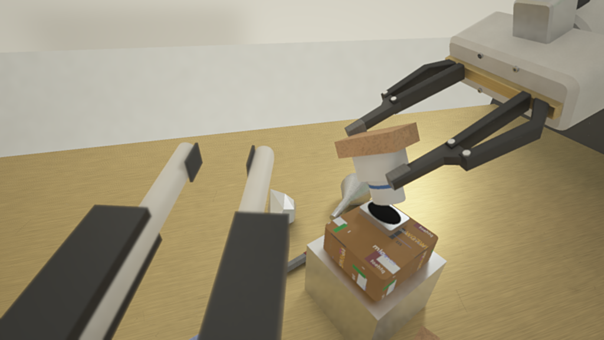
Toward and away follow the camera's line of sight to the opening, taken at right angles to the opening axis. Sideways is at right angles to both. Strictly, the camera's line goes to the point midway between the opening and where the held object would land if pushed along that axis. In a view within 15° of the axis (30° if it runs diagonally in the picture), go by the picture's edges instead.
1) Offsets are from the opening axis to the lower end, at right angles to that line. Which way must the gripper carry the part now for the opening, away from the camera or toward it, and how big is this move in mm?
Toward the camera, 2.2 mm.

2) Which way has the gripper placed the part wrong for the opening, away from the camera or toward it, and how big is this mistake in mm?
Away from the camera, 2.2 mm.

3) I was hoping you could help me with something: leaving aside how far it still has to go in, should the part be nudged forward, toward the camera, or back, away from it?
forward

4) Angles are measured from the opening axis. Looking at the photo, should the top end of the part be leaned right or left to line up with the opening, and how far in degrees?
Right, 25°

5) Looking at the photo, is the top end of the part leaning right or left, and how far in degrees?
Left, 25°

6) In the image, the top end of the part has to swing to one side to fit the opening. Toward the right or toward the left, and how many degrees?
Toward the right, 25°

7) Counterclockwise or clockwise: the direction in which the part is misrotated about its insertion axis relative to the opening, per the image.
counterclockwise

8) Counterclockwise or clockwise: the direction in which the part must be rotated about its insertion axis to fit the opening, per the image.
clockwise

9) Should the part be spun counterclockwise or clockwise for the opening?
Clockwise

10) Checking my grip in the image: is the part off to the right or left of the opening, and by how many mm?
Right, 1.6 mm

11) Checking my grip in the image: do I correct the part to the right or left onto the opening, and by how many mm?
Left, 1.6 mm

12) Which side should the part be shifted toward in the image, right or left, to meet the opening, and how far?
Left, 1.6 mm

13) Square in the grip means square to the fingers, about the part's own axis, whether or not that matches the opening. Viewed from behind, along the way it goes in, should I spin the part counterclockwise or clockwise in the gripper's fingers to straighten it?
clockwise

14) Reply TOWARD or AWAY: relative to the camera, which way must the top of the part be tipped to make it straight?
TOWARD
